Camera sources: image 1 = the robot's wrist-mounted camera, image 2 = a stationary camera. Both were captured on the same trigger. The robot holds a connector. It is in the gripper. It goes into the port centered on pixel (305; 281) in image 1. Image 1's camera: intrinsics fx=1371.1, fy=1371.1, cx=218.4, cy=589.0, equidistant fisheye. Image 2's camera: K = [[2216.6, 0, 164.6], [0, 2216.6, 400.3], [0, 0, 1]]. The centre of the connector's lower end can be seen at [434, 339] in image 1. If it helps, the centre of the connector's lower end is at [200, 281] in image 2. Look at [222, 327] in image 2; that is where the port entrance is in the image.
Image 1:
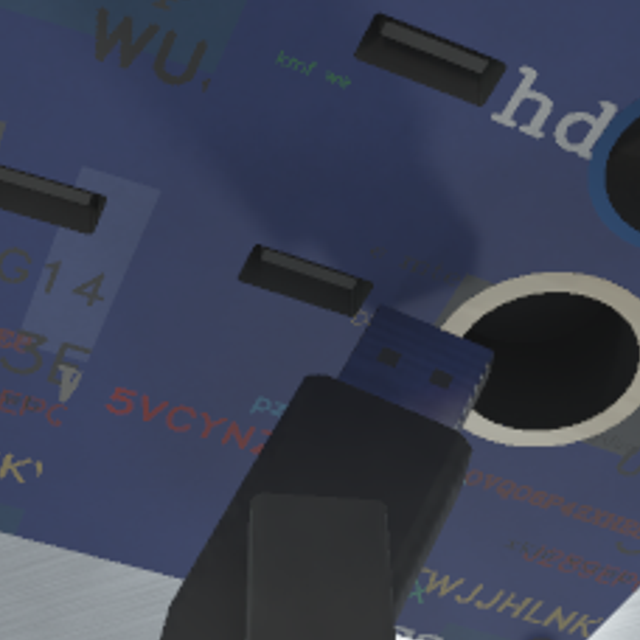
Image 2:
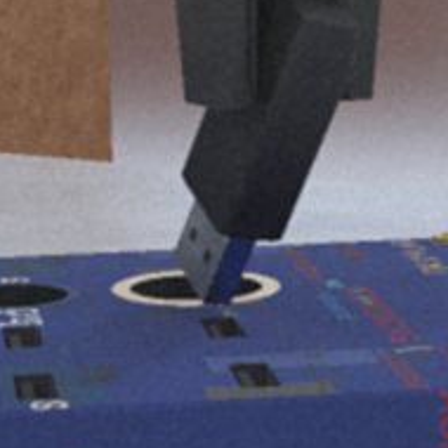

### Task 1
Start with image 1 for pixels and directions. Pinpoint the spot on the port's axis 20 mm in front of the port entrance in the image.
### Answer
[307, 430]
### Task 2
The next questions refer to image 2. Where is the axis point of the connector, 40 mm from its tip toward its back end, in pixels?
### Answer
[302, 28]
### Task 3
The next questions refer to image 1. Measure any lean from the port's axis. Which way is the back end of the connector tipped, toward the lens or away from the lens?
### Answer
Away from the lens
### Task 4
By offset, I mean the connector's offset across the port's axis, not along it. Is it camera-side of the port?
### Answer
No.
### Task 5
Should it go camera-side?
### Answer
Yes.
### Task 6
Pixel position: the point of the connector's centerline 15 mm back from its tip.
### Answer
[372, 455]
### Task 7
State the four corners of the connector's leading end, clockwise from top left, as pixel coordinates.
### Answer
[380, 301], [496, 349], [488, 377], [375, 330]
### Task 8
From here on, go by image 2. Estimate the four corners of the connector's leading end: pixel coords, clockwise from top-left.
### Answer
[171, 255], [199, 258], [230, 307], [202, 304]
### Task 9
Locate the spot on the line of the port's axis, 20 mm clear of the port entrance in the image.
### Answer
[220, 179]
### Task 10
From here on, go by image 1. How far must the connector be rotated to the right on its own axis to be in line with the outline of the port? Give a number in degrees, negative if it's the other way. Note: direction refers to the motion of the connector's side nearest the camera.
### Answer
+18
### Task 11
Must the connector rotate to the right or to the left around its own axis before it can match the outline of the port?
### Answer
Right
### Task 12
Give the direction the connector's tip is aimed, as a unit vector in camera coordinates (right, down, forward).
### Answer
[0.46, -0.79, 0.41]
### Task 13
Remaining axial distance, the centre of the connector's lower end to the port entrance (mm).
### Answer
3.8 mm
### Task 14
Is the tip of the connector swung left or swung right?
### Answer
It's swung right.
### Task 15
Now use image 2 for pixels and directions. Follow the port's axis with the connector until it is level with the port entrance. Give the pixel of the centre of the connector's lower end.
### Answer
[201, 307]
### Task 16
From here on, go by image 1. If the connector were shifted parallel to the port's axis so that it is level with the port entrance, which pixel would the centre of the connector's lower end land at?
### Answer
[431, 314]
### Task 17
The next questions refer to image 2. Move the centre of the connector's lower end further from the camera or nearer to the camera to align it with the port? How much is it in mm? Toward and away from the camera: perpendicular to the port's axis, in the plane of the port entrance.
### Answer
Nearer, 12.7 mm
